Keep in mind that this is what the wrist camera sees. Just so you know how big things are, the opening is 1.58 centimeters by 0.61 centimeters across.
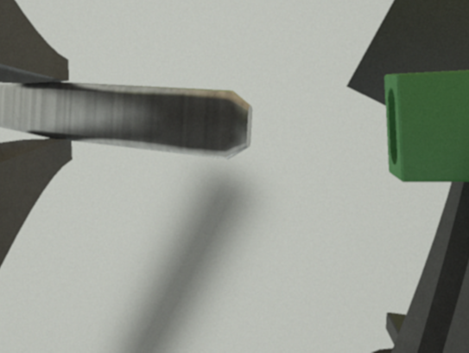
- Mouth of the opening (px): (392, 126)
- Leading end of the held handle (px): (249, 126)
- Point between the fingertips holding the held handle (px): (46, 110)
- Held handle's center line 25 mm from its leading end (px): (140, 117)
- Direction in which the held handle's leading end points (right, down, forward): [0.86, 0.05, -0.50]
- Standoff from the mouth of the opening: 28.5 mm
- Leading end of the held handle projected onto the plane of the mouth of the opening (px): (404, 121)
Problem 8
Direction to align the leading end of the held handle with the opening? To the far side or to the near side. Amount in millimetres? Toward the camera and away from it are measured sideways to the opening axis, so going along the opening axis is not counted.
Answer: 10.1 mm to the far side
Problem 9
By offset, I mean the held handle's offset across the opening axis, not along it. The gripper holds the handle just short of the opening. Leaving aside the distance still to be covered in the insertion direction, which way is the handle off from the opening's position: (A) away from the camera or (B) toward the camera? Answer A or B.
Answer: B
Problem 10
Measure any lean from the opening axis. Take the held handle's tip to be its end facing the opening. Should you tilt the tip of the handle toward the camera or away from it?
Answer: away
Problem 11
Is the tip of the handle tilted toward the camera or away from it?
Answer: toward
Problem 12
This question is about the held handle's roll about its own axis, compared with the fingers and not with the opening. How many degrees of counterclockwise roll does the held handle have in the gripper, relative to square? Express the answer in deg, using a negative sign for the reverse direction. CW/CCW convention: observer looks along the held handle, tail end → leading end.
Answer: 1
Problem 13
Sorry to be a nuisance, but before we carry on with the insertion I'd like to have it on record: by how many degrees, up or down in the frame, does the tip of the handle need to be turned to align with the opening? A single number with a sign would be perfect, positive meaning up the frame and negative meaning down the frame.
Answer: +6°
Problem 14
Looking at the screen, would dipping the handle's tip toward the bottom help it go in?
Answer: No
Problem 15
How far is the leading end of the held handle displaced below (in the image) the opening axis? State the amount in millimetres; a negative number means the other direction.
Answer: -0.8
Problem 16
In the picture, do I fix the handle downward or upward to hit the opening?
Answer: Fix it downward in the picture.
